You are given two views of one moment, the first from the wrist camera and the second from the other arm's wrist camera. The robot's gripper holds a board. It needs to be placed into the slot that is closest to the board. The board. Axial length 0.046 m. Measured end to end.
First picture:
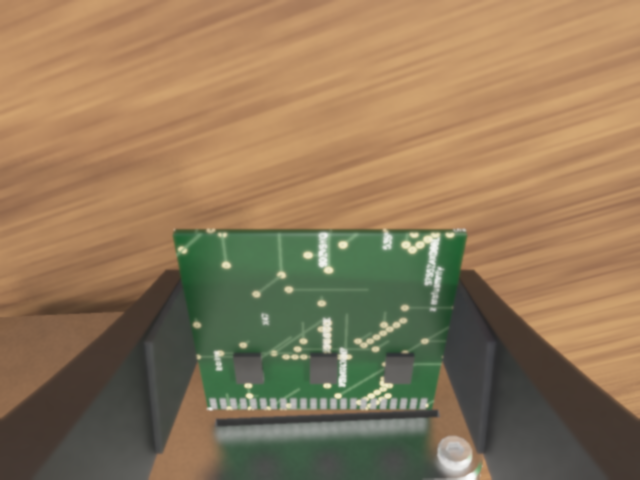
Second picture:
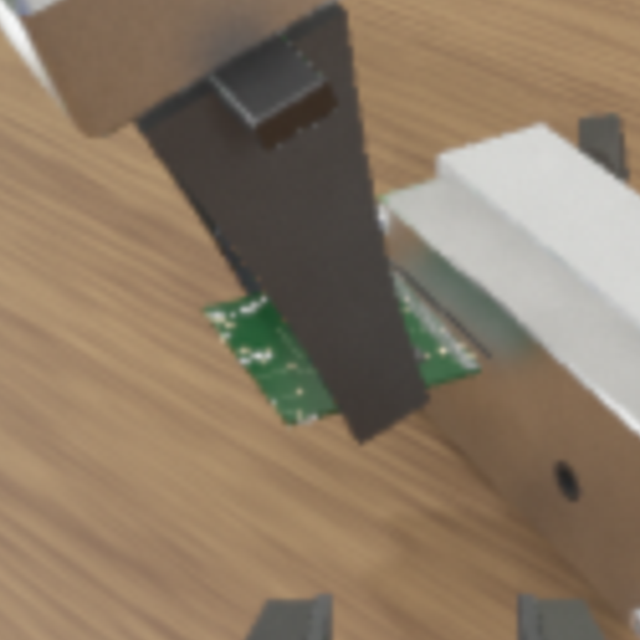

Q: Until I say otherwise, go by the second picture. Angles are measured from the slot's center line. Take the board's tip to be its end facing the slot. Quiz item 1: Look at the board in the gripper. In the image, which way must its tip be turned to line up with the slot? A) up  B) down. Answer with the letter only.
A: A
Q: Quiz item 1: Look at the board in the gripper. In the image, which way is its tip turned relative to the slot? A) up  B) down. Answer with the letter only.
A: B
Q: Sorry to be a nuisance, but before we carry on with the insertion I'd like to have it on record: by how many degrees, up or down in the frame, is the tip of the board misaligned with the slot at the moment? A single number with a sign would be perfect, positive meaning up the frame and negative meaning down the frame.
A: -4°
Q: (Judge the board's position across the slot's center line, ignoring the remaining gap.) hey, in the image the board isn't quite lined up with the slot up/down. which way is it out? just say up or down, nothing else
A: down
